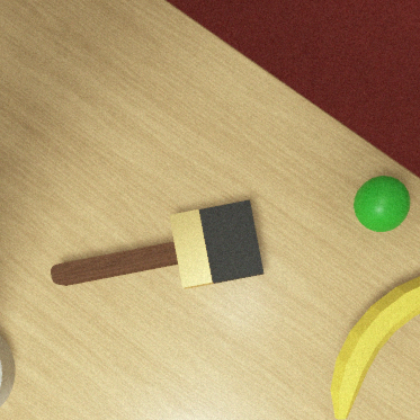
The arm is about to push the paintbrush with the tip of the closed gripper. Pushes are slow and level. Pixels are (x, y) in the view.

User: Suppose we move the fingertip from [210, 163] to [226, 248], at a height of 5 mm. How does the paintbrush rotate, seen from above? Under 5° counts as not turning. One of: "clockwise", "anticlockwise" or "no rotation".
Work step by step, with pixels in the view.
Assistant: In the view, it goes mostly down.
The center of mass is at [182, 251].
The push's line passes right of the center of mass.
Pushing down, right of the center of mass, turns it clockwise.
Answer: clockwise
